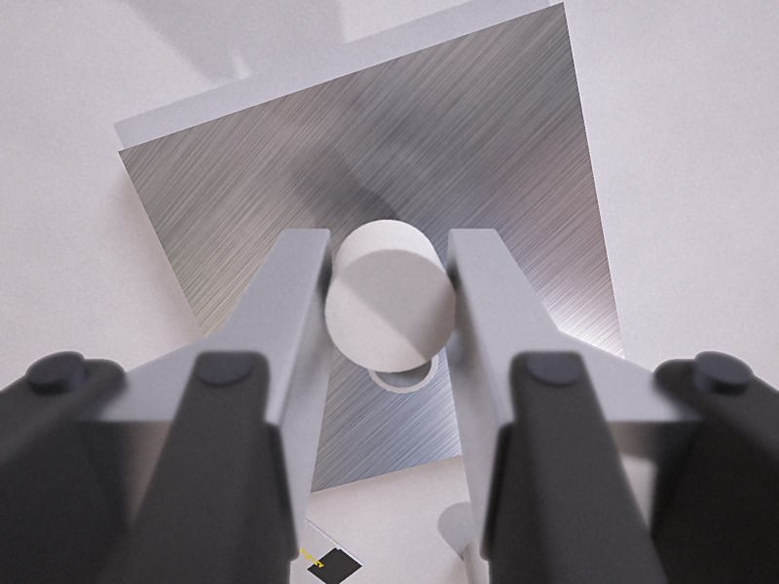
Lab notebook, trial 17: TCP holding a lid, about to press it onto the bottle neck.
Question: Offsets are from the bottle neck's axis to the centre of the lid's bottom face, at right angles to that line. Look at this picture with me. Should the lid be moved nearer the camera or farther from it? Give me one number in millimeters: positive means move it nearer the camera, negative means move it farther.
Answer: -19.4 mm
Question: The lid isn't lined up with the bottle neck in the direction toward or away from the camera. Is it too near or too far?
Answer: Too near
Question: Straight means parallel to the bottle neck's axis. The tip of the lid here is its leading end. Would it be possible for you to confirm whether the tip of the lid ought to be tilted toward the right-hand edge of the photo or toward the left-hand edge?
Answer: It ought to be tilted toward the right-hand edge.
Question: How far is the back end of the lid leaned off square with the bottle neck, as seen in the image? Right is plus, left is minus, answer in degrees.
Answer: 2°
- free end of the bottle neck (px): (402, 361)
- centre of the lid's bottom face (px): (386, 270)
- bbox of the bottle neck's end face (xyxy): [365, 328, 438, 393]
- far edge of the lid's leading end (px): (388, 318)
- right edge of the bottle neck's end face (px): (438, 360)
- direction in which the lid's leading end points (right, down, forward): [-0.04, -0.33, 0.94]
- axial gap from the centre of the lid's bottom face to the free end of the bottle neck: 1.8 mm
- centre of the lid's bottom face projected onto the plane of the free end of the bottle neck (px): (386, 268)
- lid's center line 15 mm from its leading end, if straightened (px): (386, 298)
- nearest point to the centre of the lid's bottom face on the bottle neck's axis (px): (402, 365)
